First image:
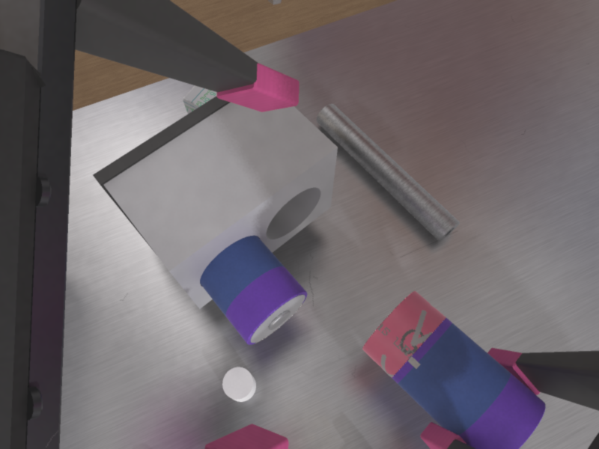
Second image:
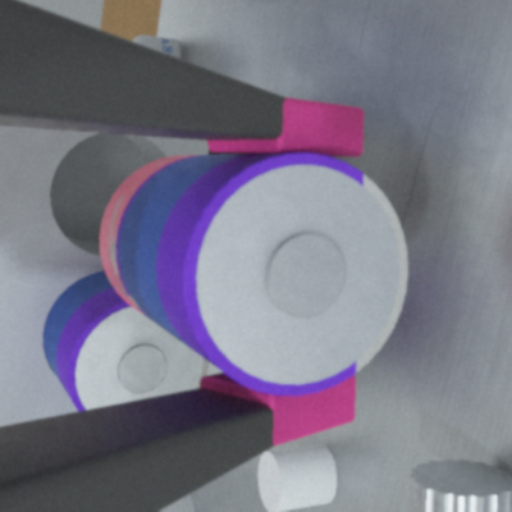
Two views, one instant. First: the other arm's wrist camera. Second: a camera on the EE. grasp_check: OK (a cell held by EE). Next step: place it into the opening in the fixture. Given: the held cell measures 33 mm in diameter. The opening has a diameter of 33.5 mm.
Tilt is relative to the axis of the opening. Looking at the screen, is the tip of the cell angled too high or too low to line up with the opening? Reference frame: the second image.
Too low
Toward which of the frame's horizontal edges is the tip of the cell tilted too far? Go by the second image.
Toward the bottom edge
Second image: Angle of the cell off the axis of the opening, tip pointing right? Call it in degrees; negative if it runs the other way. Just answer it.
2
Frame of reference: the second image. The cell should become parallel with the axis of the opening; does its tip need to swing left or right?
left
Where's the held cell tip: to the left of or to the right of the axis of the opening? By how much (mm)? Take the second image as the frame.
left, 1.6 mm
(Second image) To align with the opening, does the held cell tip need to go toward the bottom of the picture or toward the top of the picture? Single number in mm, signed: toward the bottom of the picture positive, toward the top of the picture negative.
-2.0
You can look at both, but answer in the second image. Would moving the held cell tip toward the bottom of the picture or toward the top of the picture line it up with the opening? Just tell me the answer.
up
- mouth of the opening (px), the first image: x=294, y=214
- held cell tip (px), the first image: x=388, y=319
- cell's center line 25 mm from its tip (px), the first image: x=436, y=363
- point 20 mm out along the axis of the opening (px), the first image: x=322, y=244
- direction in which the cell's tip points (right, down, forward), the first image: [-0.69, -0.62, 0.36]
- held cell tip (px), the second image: x=184, y=238
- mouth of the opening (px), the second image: x=116, y=194
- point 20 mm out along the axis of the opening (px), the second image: x=135, y=202
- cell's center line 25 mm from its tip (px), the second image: x=222, y=249
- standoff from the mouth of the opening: 64.0 mm
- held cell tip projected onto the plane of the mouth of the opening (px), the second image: x=110, y=202
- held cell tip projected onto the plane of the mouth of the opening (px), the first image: x=290, y=215
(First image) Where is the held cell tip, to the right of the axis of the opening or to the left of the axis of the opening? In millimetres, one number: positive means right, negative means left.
-1.6
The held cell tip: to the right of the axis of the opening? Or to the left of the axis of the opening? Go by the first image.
left
